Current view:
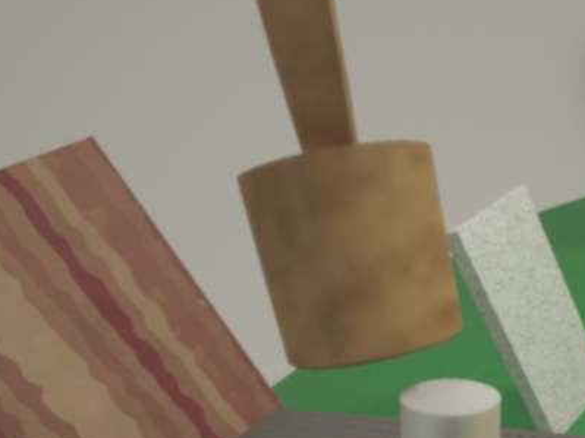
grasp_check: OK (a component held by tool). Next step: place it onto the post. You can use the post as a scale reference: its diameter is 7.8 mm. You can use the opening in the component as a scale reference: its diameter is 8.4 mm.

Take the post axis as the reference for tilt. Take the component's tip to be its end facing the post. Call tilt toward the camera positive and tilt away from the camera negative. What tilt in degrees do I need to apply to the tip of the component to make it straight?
-5.1°
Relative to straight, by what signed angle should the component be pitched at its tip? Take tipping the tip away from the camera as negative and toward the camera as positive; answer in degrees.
-5.1°
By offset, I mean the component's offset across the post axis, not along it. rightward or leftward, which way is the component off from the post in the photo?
leftward
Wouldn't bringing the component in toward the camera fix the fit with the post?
Yes
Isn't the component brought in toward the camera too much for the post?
No
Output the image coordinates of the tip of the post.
(450, 396)
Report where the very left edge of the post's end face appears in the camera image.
(399, 397)
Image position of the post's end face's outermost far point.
(446, 379)
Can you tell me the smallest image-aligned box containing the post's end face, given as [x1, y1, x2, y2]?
[400, 379, 500, 415]
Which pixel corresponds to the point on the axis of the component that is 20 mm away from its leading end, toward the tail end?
(315, 71)
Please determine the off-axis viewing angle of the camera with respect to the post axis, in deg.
68.9°
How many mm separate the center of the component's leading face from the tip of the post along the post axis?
3 mm
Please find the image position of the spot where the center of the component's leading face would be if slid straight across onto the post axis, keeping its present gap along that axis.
(450, 358)
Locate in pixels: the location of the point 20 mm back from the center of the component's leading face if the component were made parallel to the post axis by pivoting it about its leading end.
(362, 60)
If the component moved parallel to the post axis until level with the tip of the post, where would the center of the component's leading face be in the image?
(378, 380)
